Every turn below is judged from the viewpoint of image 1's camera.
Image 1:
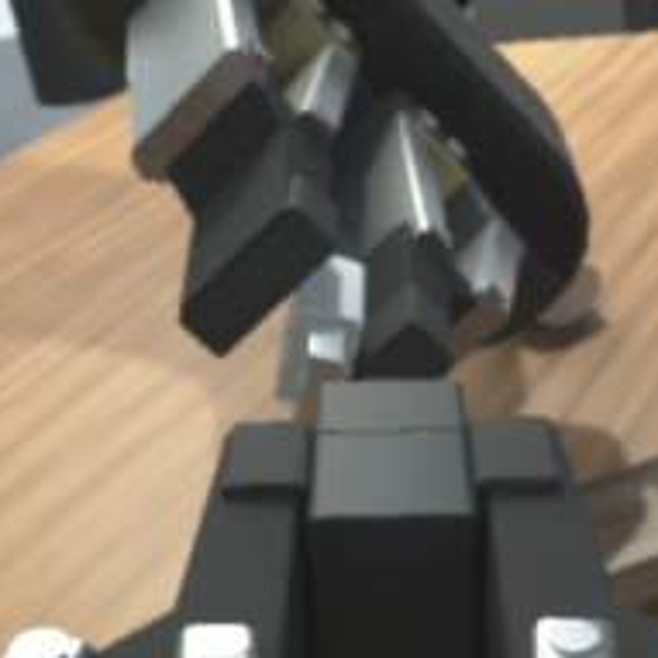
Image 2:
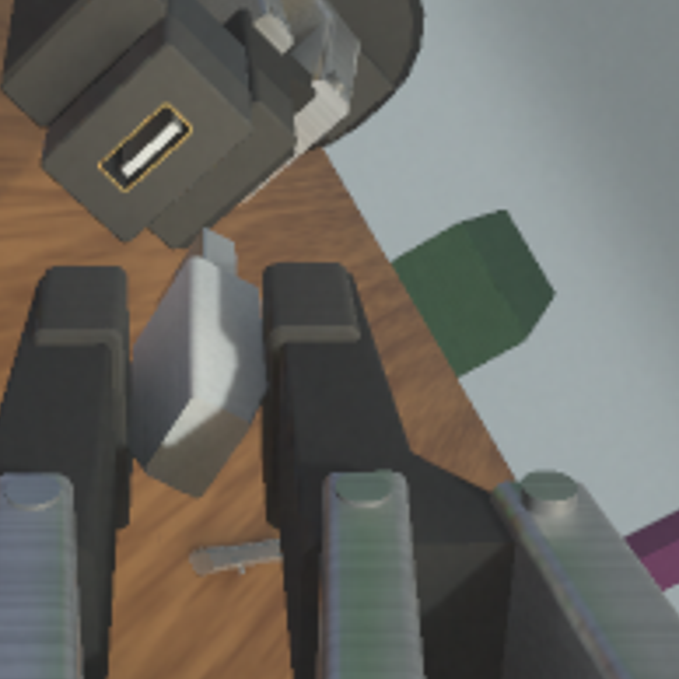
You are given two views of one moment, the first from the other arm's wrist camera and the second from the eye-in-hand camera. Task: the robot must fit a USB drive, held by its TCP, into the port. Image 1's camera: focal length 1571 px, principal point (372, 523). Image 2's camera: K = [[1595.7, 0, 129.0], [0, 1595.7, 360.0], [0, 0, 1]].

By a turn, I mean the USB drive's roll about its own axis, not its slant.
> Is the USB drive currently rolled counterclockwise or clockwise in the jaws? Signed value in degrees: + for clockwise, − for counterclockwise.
-30
